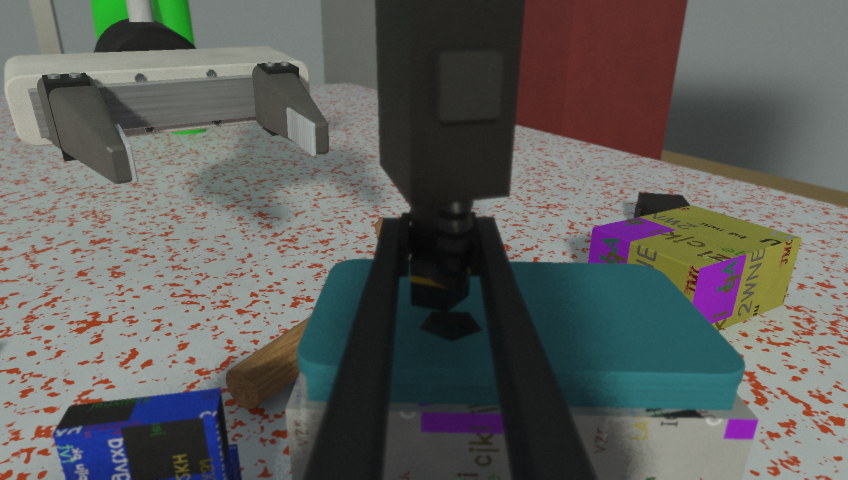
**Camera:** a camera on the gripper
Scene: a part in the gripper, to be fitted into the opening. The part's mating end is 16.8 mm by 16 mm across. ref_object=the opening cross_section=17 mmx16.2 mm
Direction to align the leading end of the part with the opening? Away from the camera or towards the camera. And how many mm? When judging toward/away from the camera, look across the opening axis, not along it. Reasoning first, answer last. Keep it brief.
Bottom at [437, 296], opening at [450, 324]
Gap along the axis ≈ 6.4 mm
Pushed straight in, it lands at [436, 316]
Its miss has a component of 6.9 px away from the camera
Scale that way ≈ 1.8 px/mm
Offset = 6.9 / 1.8 = 3.8 mm
Final answer: towards, 3.8 mm

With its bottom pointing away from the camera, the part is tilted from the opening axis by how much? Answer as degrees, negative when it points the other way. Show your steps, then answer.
Bottom at [437, 296]
50 mm back along its center line: [441, 114]
If it were straight, that would be at [441, 111]
The difference has a component of 2.3 px towards the camera
At about 0.61 px/mm, that's 2.3 / 0.61 = 3.8 mm
Its rear end leans asin(3.8 / 50) = 4° that way, so its bottom points away from the camera
Final answer: 4

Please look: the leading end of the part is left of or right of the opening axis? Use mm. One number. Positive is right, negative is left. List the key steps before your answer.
Bottom at [437, 296], opening at [450, 324]
Gap along the axis ≈ 6.4 mm
Pushed straight in, it lands at [436, 316]
Its miss has a component of 14.3 px left
Scale that way ≈ 3.62 px/mm
Offset = 14.3 / 3.62 = 4.0 mm
Final answer: -4.0

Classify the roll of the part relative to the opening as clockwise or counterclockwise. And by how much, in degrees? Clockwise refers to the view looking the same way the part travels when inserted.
counterclockwise, 18°

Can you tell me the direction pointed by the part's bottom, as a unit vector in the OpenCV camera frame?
[-0.01, 0.90, 0.43]

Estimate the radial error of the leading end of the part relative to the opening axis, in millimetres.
5.5 mm
